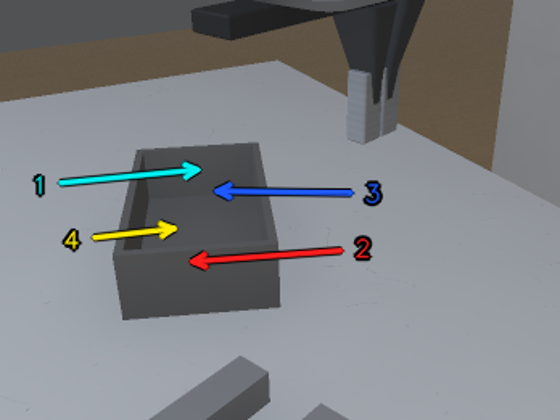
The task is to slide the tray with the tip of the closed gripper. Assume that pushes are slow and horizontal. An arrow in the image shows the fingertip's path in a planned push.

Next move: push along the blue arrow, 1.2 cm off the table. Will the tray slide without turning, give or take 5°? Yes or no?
No
